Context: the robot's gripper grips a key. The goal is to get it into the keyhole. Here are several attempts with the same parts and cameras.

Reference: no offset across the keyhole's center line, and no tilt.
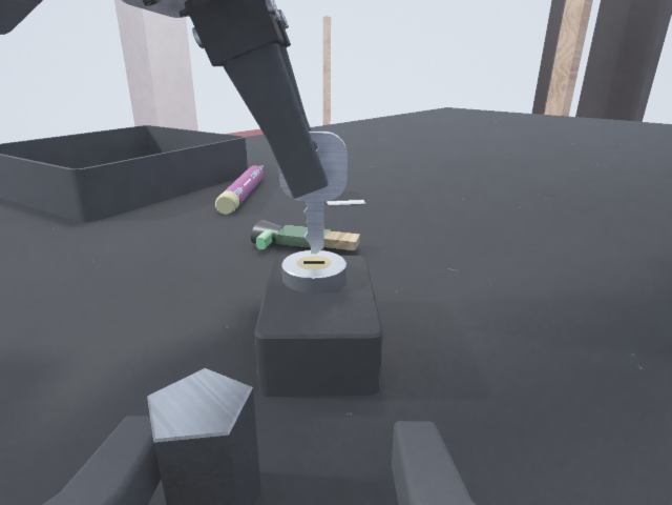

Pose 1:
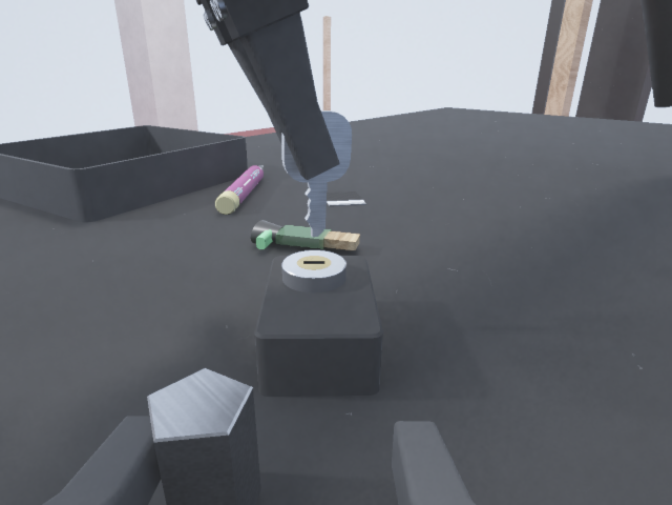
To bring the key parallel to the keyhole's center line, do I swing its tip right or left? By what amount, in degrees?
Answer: Right, 2°
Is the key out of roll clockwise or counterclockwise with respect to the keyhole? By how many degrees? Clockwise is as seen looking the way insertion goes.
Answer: Counterclockwise, 17°
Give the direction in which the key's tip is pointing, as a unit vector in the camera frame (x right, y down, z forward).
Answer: [-0.05, 0.91, 0.41]

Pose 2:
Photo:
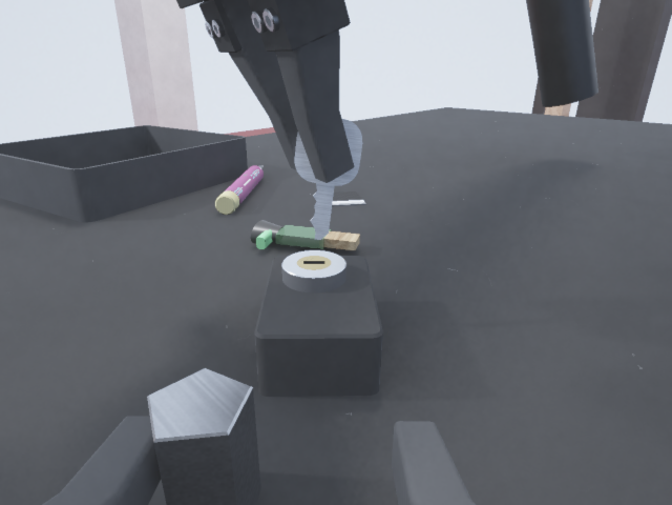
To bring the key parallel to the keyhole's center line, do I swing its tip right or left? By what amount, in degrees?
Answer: Right, 7°
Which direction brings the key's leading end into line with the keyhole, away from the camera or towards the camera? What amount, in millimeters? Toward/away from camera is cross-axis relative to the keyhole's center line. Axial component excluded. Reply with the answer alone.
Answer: Towards, 2.3 mm
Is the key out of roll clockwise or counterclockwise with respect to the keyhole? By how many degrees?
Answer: Clockwise, 1°
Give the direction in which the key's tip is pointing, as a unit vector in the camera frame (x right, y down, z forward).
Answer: [-0.13, 0.97, 0.20]

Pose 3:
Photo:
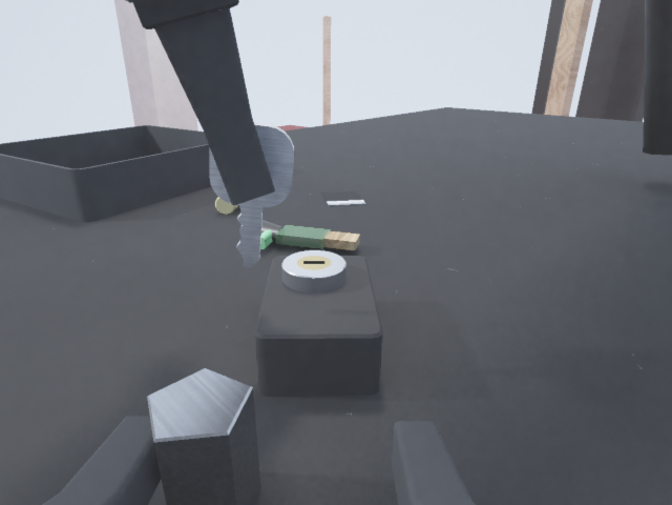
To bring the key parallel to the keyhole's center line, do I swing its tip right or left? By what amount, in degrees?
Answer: Right, 7°
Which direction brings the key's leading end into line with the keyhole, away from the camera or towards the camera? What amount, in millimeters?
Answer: Away, 23.2 mm
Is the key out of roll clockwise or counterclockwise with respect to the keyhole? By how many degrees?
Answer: Counterclockwise, 3°
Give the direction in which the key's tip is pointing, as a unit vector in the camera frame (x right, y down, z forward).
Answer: [-0.13, 0.90, 0.41]

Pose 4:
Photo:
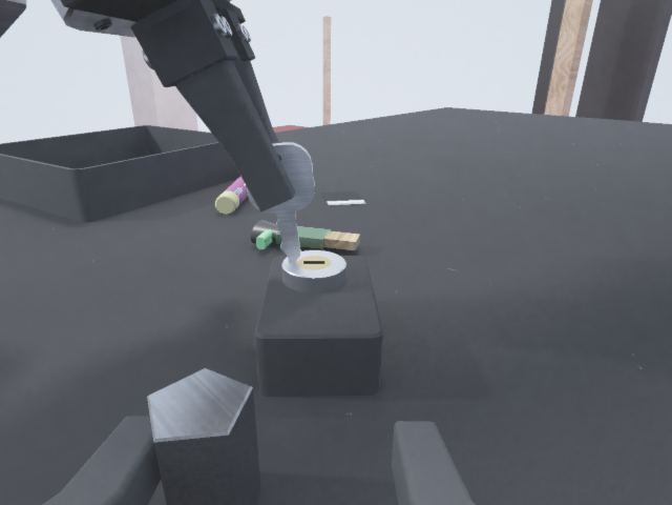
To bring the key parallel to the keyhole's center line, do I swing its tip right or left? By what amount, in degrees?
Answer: Left, 6°
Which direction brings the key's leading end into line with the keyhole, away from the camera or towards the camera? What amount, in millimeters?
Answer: Towards, 0.7 mm
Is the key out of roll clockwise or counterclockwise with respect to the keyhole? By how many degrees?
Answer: Clockwise, 1°
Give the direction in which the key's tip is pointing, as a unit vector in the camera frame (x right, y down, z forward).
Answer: [0.09, 0.90, 0.43]

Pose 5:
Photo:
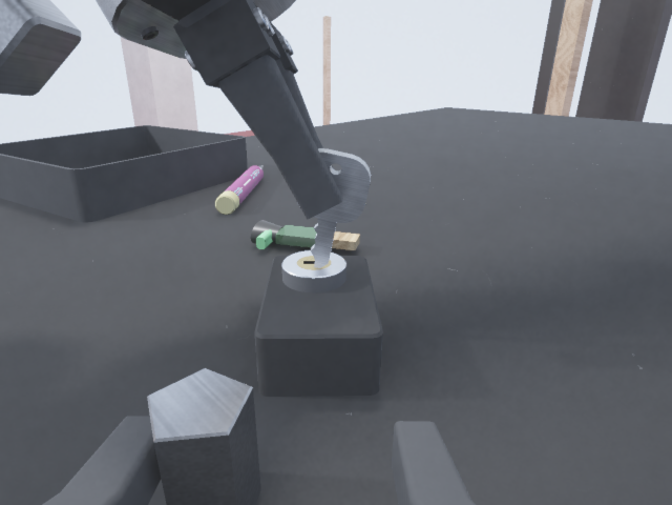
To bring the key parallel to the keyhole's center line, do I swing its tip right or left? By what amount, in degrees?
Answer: Right, 9°
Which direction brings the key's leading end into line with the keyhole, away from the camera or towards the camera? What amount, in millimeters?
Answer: Away, 4.3 mm
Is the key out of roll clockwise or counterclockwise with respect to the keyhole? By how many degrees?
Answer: Clockwise, 9°
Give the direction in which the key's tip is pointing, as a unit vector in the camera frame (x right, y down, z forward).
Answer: [-0.18, 0.82, 0.54]

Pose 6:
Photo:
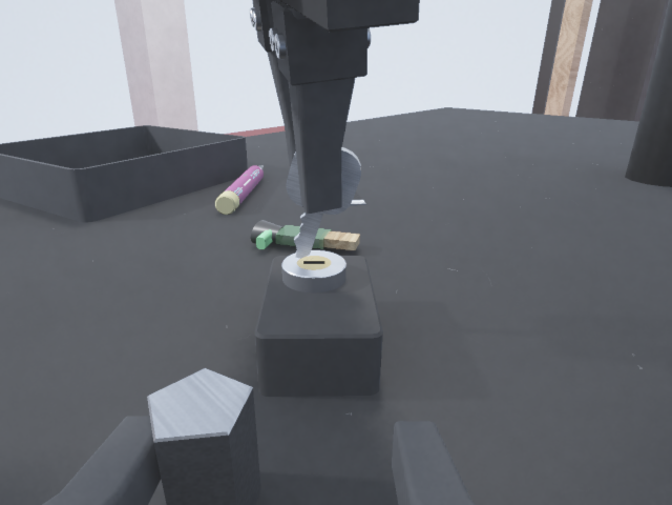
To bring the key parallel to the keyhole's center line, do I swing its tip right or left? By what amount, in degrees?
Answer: Right, 17°
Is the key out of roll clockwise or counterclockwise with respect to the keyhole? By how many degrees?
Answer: Clockwise, 3°
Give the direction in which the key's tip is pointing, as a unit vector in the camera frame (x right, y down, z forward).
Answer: [-0.30, 0.82, 0.48]

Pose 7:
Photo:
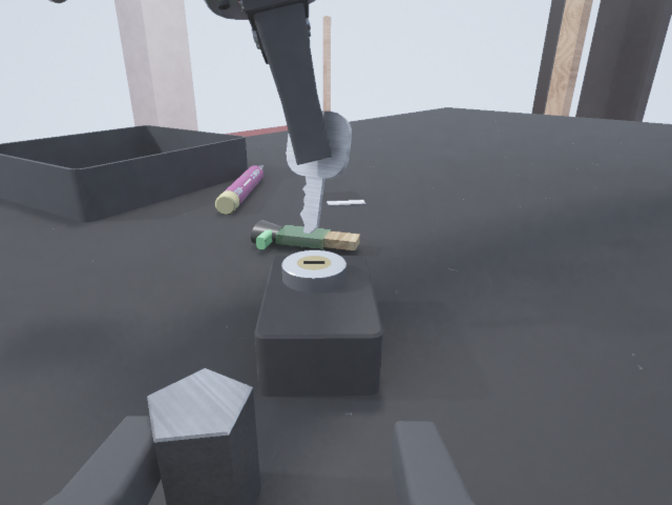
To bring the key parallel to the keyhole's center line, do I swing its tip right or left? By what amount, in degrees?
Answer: Right, 8°
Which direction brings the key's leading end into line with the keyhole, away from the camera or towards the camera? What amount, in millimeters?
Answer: Towards, 2.5 mm
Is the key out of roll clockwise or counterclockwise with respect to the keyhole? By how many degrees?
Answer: Clockwise, 23°
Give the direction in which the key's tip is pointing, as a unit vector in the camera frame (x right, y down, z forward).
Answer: [-0.13, 0.98, 0.14]
